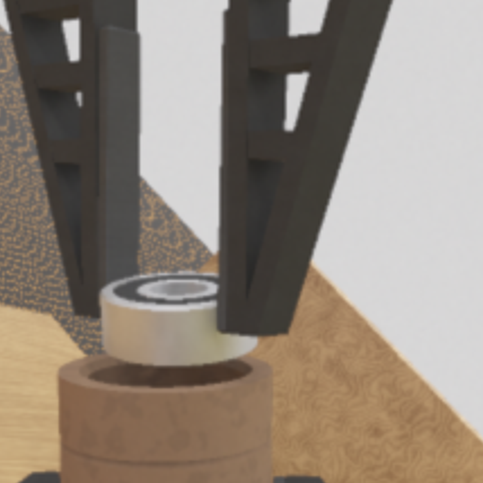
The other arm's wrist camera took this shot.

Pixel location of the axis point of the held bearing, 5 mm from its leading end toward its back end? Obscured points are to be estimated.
(179, 301)
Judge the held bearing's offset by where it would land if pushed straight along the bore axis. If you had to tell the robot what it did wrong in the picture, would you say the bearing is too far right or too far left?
I'd say it's too far right.
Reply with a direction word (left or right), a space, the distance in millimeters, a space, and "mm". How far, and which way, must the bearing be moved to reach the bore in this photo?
left 1.7 mm
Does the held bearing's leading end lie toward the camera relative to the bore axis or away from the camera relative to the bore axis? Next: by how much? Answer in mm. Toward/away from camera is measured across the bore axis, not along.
Away, 1.5 mm
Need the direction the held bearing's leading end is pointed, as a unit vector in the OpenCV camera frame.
[0.00, 0.96, 0.29]
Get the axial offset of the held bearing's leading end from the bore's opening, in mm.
2.8 mm
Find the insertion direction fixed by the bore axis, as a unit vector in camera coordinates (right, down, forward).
[-0.02, 0.98, 0.19]
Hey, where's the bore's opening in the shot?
(166, 368)
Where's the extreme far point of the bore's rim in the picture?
(167, 353)
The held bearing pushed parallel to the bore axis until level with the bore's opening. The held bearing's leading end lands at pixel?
(181, 365)
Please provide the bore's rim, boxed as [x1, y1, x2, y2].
[87, 353, 244, 385]
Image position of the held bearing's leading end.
(181, 342)
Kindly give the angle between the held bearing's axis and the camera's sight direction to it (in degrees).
73.9°
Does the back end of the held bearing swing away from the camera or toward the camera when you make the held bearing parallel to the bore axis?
Away
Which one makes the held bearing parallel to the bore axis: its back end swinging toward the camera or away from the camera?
Away
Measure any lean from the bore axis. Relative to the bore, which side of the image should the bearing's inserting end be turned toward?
Left
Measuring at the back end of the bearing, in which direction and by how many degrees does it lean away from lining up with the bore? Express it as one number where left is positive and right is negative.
+1.7°
